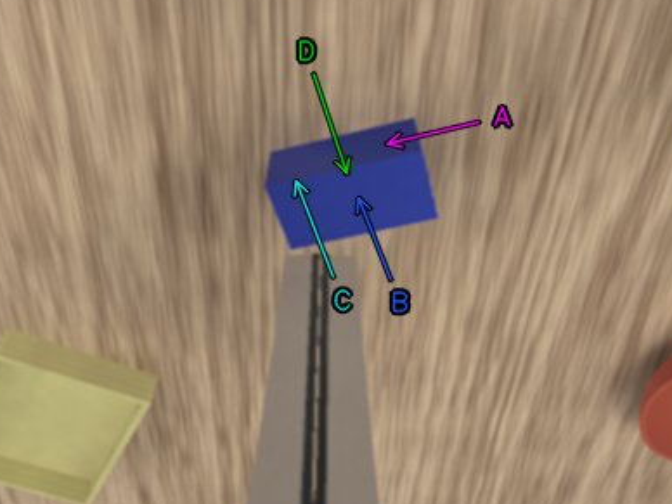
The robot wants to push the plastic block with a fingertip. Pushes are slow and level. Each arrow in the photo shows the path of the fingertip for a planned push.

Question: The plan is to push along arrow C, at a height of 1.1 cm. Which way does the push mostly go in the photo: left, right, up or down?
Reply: up

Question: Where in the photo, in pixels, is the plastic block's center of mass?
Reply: (352, 184)

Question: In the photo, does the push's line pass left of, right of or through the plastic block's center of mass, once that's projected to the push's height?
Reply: Left of it

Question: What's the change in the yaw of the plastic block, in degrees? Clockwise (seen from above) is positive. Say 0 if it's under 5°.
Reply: 35
